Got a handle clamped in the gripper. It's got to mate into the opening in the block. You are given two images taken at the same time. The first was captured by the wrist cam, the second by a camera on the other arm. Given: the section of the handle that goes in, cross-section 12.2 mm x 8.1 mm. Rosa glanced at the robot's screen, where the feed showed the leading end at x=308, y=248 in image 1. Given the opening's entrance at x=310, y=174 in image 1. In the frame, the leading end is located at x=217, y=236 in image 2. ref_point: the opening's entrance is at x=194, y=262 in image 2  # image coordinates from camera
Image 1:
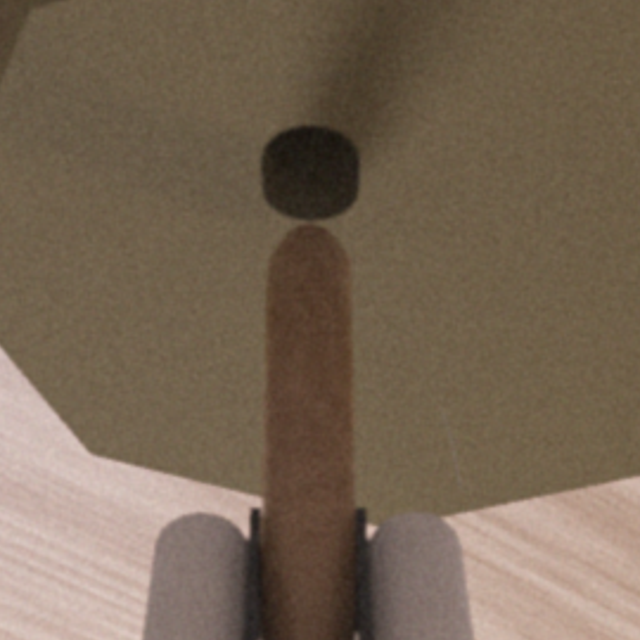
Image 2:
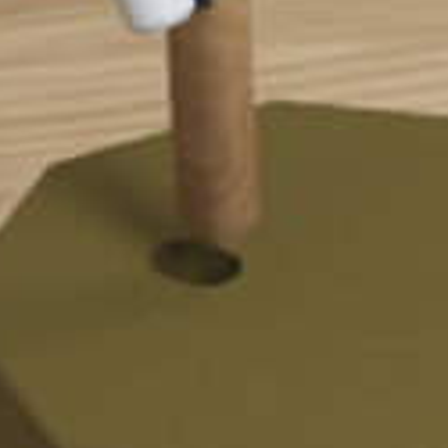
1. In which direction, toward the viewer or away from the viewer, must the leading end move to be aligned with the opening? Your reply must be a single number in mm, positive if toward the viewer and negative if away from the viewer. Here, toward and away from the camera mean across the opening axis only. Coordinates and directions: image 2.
-3.1
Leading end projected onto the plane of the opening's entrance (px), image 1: x=309, y=205
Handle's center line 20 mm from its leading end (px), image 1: x=308, y=410
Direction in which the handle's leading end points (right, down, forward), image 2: [0.02, 0.89, 0.46]
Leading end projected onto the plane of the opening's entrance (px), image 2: x=219, y=273
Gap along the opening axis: 5.8 mm
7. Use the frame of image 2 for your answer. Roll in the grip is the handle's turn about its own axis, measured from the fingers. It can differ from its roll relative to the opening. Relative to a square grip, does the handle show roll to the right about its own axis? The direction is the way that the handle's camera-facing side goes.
No
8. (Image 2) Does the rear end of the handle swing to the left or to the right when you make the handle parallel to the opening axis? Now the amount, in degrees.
Left, 1°
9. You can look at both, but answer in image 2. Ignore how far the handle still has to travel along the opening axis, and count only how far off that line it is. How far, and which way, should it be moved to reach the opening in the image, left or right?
3.3 mm left
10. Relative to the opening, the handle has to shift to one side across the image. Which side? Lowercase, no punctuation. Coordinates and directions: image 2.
left
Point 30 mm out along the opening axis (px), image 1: x=303, y=418
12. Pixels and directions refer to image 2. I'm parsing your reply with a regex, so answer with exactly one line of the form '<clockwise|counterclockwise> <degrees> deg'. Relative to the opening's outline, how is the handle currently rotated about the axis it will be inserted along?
clockwise 4 deg
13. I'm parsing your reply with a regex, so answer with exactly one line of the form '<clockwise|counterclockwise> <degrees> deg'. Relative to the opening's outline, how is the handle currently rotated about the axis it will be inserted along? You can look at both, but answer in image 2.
clockwise 4 deg
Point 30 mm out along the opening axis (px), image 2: x=181, y=65
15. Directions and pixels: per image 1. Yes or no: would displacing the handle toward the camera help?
Yes
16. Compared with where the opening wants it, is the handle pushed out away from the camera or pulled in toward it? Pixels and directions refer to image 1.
Pushed out
